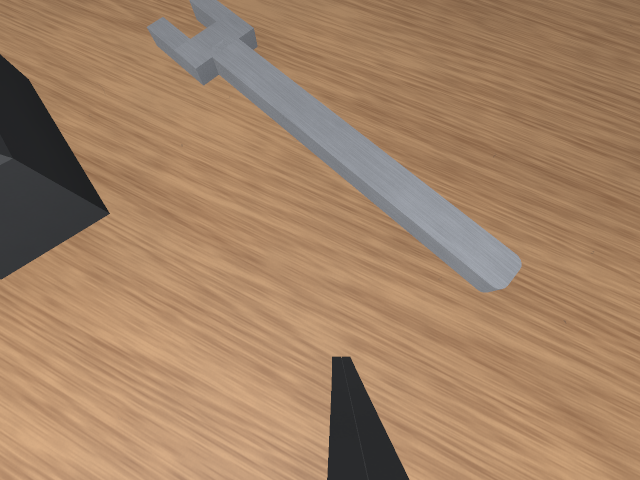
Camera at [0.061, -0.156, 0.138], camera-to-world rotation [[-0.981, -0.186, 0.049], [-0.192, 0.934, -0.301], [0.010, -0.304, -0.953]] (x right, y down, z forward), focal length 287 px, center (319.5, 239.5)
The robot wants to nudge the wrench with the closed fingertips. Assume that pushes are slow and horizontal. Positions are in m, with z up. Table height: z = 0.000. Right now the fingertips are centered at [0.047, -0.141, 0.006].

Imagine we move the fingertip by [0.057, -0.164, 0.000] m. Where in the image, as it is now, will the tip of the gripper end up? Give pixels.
[293, 61]

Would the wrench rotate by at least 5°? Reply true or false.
false

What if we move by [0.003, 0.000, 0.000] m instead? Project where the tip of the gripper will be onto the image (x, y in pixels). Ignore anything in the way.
[333, 371]
